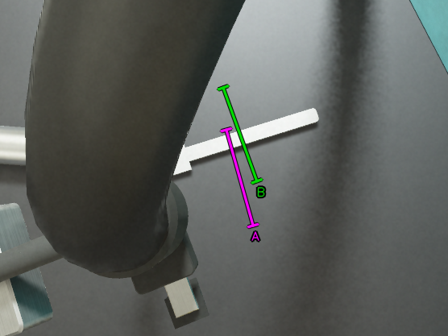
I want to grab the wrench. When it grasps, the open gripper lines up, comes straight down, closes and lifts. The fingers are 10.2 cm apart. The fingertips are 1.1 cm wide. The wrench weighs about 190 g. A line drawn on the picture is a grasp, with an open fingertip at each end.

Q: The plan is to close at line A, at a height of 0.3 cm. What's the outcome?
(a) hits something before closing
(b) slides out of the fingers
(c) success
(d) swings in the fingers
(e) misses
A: c
